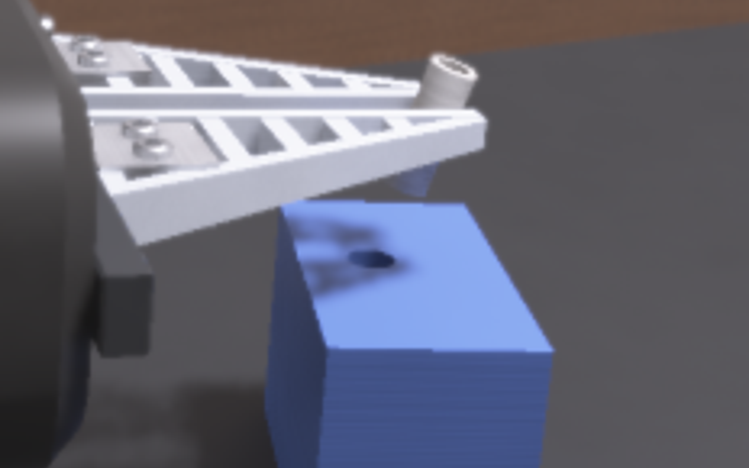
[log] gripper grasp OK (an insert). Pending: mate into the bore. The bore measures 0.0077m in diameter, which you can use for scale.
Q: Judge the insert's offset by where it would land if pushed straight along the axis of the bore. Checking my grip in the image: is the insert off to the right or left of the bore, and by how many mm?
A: Right, 4.0 mm
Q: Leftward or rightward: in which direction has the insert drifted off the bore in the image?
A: Rightward
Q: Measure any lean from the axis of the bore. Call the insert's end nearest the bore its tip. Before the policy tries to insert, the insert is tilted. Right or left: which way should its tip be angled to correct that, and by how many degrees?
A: Right, 17.0 degrees
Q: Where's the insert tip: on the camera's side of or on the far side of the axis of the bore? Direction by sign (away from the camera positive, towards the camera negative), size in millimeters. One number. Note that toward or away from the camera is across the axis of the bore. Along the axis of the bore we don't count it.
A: 1.2
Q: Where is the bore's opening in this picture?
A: (371, 258)
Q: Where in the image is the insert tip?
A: (403, 184)
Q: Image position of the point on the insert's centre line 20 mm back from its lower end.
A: (452, 71)
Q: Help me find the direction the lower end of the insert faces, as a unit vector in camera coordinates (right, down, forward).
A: [-0.36, 0.90, 0.24]
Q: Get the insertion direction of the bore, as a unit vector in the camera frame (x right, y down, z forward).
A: [-0.07, 0.97, 0.23]
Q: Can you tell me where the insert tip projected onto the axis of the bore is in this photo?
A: (377, 184)
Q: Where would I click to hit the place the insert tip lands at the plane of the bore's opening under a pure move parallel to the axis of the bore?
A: (396, 258)
